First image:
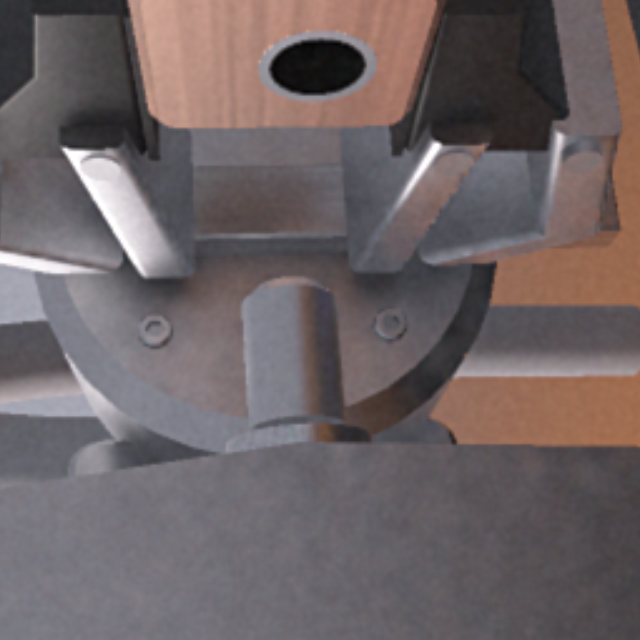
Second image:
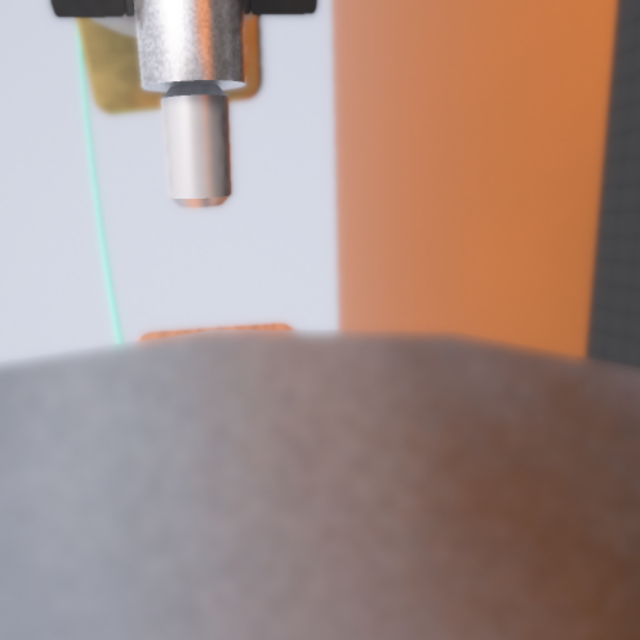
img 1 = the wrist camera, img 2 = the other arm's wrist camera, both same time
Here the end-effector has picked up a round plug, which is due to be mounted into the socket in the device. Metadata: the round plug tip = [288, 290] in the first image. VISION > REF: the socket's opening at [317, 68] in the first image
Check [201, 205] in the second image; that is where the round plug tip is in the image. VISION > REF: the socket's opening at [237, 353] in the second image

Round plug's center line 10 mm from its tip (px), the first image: [295, 398]
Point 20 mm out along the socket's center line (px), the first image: [329, 269]
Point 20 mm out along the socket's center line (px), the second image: [230, 219]
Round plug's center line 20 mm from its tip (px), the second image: [191, 29]
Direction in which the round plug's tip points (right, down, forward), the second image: [0.04, 0.93, 0.37]
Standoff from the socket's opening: 22 mm
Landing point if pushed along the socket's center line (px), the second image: [212, 354]
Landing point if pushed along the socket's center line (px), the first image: [277, 67]

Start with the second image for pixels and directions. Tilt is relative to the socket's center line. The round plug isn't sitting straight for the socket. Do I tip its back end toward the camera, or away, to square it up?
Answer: Toward

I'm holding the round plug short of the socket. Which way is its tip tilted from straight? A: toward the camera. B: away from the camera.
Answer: A

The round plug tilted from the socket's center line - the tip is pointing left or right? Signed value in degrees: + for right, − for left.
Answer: -1

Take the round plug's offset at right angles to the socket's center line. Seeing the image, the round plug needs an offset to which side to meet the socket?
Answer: The right

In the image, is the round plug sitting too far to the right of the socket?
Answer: No
